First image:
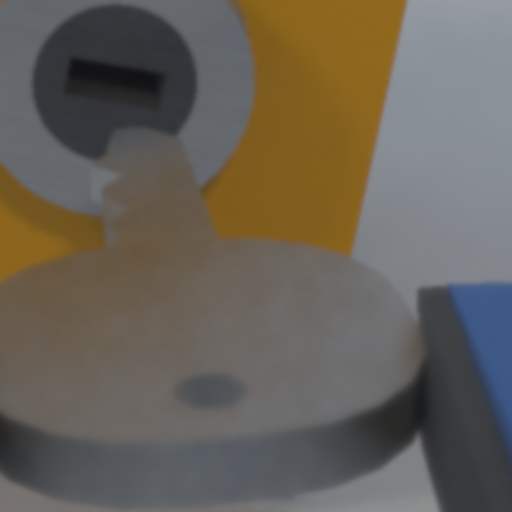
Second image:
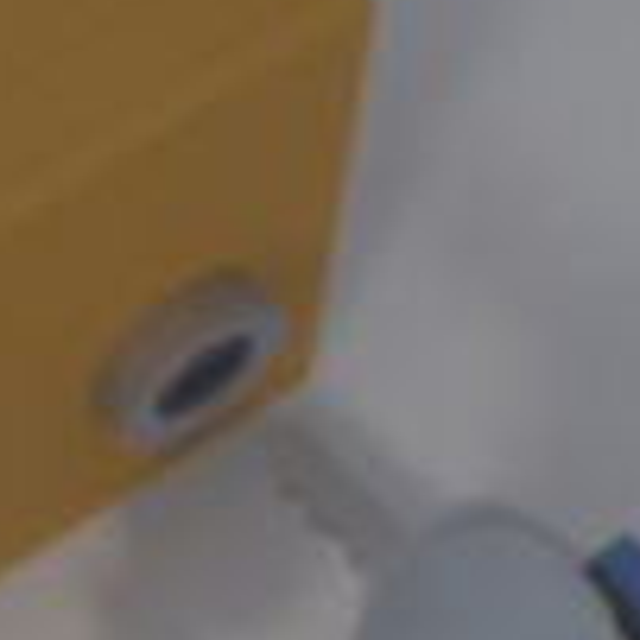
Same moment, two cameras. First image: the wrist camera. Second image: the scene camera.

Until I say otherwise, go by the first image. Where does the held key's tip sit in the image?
[130, 144]
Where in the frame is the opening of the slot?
[114, 83]
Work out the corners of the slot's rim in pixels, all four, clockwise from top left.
[70, 56], [166, 73], [158, 110], [63, 93]
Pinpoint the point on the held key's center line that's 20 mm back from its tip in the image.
[160, 248]
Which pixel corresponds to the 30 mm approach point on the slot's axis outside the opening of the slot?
[115, 256]
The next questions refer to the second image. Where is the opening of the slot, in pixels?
[204, 377]
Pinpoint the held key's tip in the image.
[256, 428]
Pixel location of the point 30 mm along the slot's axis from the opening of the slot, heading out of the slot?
[373, 584]
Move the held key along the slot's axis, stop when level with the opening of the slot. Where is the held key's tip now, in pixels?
[214, 377]
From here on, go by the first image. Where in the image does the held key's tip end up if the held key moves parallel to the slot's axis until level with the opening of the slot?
[129, 106]
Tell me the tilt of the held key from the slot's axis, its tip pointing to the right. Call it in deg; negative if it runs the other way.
-5
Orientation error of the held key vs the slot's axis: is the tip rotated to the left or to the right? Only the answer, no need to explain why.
left
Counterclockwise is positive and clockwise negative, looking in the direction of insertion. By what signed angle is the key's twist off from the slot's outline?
+13°
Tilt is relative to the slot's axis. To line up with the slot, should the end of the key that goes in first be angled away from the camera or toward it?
toward
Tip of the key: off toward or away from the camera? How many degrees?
Away, 3°
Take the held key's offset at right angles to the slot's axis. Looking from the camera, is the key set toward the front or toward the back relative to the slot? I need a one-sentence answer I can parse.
It is set toward the back.
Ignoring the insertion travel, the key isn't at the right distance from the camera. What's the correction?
Bring it closer to the camera.
